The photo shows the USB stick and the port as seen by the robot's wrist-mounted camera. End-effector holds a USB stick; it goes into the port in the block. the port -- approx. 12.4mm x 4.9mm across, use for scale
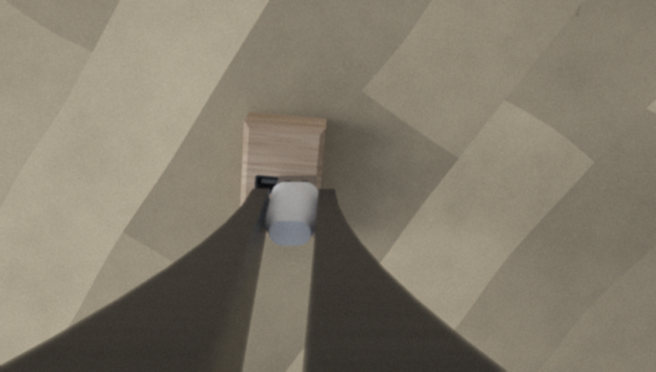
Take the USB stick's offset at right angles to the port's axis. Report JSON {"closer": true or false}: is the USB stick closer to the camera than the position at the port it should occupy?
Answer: {"closer": true}
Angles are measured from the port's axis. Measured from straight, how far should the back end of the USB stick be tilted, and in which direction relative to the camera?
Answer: 2°, toward the camera
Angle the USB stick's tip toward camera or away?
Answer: away
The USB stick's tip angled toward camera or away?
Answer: toward
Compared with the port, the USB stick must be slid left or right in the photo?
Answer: Left
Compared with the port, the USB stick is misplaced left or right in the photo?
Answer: Right
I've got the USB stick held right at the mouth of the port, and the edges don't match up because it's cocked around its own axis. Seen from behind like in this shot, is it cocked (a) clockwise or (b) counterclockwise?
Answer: b
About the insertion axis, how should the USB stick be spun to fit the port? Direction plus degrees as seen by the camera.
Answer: CW 5°
